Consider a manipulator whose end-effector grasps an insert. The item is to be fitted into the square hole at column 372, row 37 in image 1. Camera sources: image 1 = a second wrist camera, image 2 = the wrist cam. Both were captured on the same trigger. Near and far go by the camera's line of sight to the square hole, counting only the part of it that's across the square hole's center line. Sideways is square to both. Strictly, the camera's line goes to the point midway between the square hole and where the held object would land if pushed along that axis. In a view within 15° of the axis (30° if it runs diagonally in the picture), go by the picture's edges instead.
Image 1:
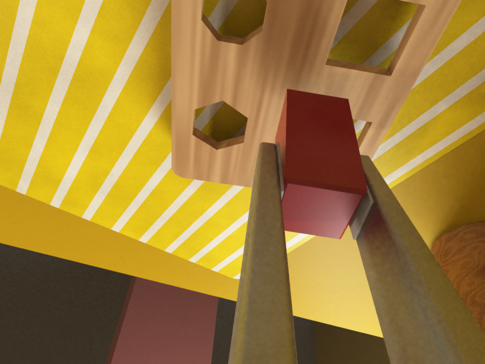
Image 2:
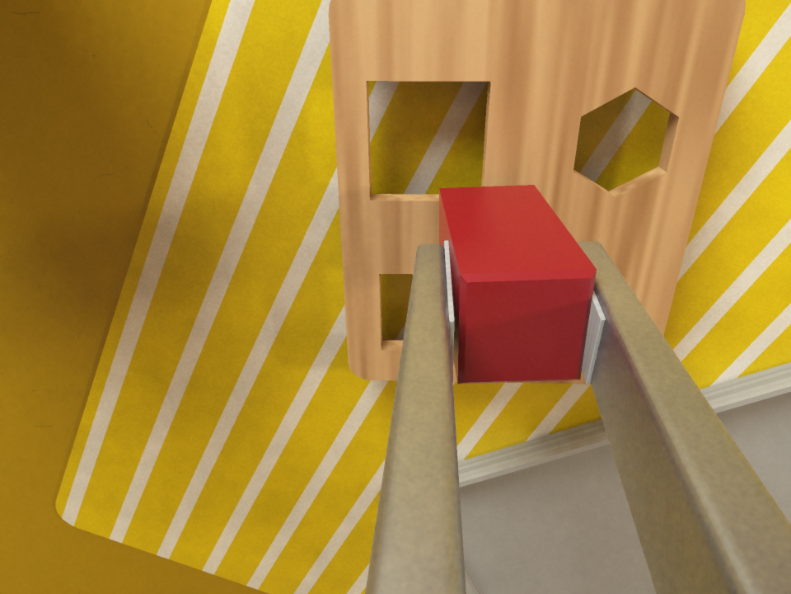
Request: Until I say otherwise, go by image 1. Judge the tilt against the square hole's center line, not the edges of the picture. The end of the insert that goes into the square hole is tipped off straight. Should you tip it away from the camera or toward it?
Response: toward
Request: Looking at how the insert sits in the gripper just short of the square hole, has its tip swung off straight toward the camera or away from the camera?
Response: Its tip has swung 1.9° away from the camera.
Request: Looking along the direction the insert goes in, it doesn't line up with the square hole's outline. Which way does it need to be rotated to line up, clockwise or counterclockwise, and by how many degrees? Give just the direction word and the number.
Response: clockwise 1.7
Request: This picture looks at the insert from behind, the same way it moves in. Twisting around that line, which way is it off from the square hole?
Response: Counterclockwise.
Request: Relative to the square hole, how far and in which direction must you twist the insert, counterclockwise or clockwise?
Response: Twist it 1.7° clockwise.
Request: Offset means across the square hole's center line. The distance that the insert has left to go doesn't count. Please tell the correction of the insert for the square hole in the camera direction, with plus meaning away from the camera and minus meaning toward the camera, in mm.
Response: -19.5 mm
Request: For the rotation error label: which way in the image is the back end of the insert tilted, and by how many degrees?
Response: Left, 2.1°
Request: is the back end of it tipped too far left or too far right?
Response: left
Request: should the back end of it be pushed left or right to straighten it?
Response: right
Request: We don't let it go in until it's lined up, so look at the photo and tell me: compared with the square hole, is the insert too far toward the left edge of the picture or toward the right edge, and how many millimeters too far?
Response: Toward the left edge, 31.6 mm
